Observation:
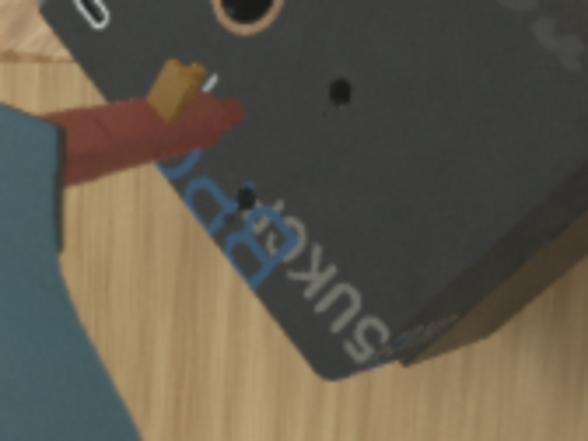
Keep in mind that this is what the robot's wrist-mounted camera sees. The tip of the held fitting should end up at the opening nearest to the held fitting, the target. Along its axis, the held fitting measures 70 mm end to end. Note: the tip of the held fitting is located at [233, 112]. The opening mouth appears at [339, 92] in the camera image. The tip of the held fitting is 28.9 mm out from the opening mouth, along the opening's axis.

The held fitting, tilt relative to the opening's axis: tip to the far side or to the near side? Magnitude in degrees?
8 deg to the near side

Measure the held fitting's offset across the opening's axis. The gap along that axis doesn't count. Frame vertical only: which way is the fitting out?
Toward the bottom

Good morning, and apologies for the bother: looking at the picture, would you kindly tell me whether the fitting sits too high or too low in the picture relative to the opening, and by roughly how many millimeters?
Too low, by 4 mm

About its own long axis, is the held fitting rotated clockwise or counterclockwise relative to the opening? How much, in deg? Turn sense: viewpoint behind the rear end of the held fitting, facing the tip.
Hard to tell from this view: probably between 19 deg clockwise and 15 deg counterclockwise. I'd look again from closer, or from another side.

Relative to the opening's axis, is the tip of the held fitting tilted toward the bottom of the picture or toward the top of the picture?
Up
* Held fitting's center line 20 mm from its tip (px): [136, 133]
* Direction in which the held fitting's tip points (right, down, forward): [0.76, -0.23, 0.61]
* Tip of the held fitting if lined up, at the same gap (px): [243, 87]
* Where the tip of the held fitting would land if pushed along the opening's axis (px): [330, 114]
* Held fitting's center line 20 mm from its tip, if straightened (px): [149, 110]
